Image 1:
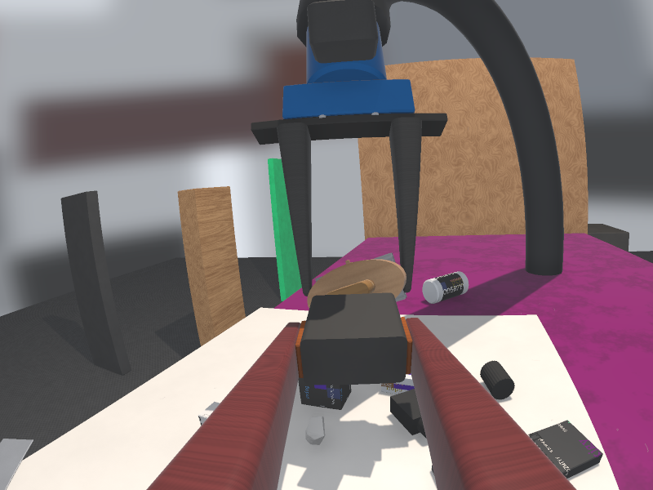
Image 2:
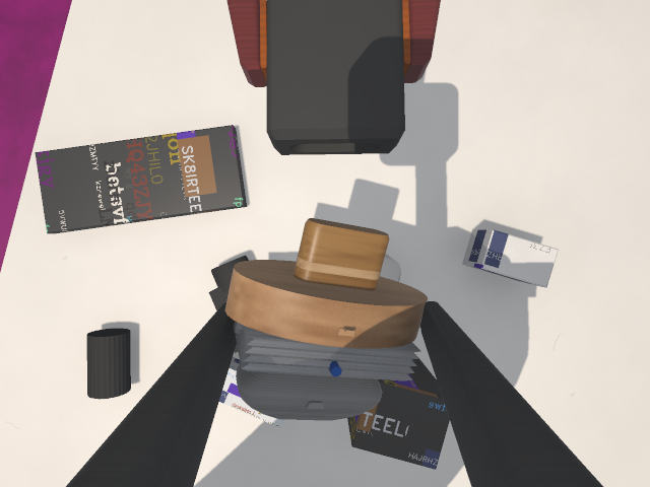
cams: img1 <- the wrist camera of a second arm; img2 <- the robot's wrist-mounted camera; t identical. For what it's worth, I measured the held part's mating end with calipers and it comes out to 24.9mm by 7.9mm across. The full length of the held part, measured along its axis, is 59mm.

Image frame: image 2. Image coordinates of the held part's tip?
[349, 226]
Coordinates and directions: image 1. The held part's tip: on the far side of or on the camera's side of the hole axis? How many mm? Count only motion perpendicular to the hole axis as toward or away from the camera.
0 mm
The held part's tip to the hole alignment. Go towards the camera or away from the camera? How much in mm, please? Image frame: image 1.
0 mm
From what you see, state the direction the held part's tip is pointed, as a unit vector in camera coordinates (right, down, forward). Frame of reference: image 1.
[-0.31, -0.01, -0.95]
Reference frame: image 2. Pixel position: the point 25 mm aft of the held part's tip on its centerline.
[328, 310]
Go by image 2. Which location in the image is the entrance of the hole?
[335, 147]
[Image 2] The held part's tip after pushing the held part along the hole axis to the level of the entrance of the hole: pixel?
[348, 147]
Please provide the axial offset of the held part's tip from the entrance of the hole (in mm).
22
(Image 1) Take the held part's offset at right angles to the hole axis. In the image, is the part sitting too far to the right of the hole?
No
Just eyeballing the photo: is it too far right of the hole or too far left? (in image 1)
It's too far left.
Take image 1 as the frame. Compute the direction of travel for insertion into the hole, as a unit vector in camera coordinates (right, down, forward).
[-0.07, 0.25, -0.97]
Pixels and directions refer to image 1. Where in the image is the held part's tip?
[346, 294]
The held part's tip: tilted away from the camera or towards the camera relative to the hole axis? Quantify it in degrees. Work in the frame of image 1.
15° towards
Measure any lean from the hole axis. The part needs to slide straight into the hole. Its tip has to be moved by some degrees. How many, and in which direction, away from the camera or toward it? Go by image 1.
15 degrees, away from the camera.
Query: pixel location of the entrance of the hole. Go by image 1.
[353, 313]
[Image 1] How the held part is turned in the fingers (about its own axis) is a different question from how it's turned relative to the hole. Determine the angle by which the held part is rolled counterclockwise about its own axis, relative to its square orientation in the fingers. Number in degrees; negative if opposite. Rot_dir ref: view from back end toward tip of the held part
-17
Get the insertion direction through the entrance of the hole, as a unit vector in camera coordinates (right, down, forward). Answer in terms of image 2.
[-0.01, -1.00, 0.07]
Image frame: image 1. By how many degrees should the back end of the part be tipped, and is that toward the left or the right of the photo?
14°, toward the left.
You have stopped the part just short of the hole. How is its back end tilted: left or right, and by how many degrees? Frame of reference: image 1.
Right, 14°
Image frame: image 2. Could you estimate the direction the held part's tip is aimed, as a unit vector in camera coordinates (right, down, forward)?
[0.22, -0.95, -0.20]
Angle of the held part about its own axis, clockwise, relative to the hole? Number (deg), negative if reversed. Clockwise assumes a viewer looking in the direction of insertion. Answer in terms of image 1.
19
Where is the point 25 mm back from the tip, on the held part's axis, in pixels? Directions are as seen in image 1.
[357, 289]
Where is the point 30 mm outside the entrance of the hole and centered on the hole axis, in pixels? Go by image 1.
[353, 288]
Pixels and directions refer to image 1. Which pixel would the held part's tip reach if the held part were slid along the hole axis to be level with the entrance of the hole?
[345, 313]
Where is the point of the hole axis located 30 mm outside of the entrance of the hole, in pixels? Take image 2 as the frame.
[336, 254]
